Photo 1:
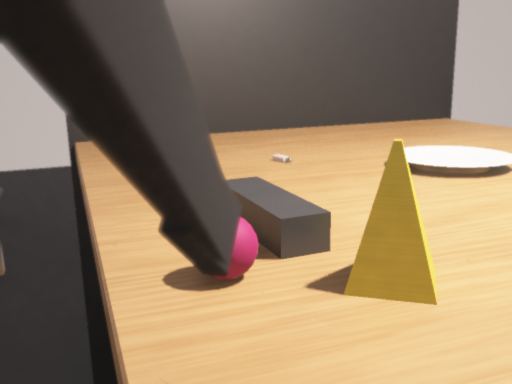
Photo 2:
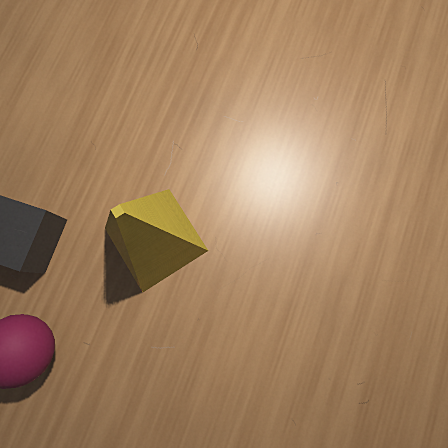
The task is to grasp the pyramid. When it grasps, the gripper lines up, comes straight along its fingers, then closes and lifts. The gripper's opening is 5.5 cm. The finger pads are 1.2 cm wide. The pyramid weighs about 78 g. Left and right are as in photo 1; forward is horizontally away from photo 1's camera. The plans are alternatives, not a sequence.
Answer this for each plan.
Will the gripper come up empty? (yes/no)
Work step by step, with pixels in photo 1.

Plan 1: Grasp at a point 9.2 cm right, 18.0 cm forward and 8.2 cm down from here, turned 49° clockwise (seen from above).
Open fingertips: [330, 249] and [382, 281]
Their height above the table: 1.7 cm
Way in: clear.
The fingers overlap it by 0.4 cm from their tips.
They meet a corner or a slope.
That's too steep for friction to hold.
Answer: yes

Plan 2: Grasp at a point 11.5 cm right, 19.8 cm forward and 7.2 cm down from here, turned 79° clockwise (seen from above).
Open fingertips: [392, 254] and [382, 224]
Their height above the table: 2.6 cm
Way in: clear.
The fingers overlap it by 2.2 cm from their tips.
Width at the pads: 4.0 cm
Once gripped, the pads press on it about 20° from head-on.
Weight: about 78 g
Center of mass: [393, 245]
The pads can hold that.
Answer: no

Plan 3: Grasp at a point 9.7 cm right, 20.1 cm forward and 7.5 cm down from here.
Open fingertips: [313, 238] and [402, 246]
Their height above the table: 2.3 cm
Way in: a finger hits the pyramid at [404, 218].
Answer: yes
